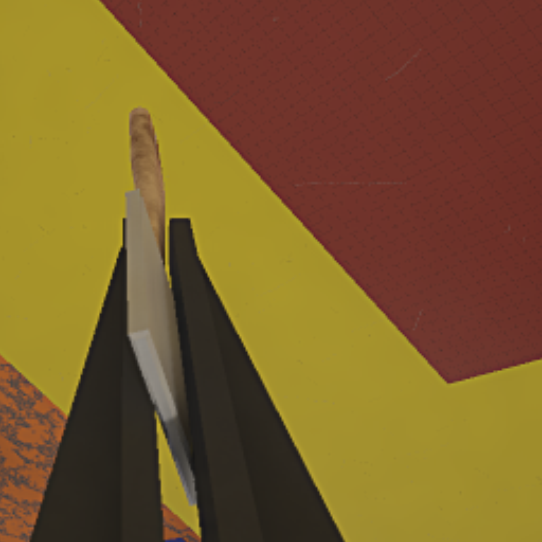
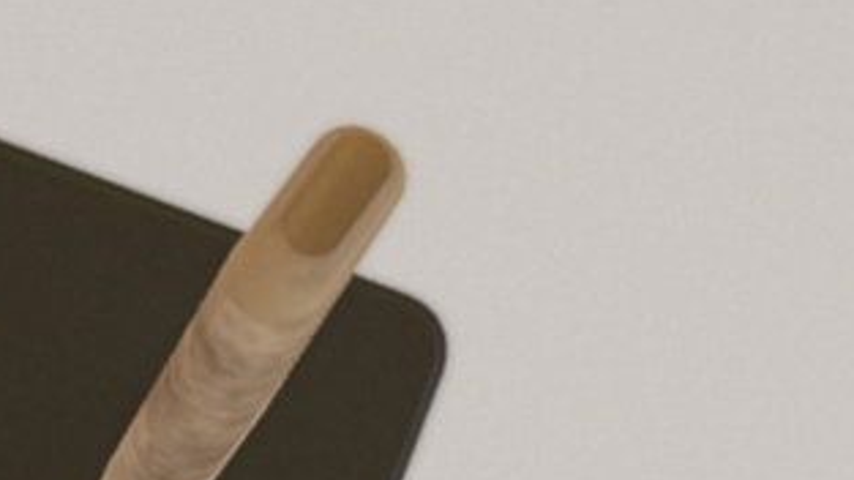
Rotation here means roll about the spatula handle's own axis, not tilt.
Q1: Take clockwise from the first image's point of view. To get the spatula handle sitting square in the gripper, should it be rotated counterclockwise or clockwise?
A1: clockwise
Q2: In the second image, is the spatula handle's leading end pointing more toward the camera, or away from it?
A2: toward
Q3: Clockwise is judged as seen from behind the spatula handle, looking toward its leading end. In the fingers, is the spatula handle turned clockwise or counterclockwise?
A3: counterclockwise
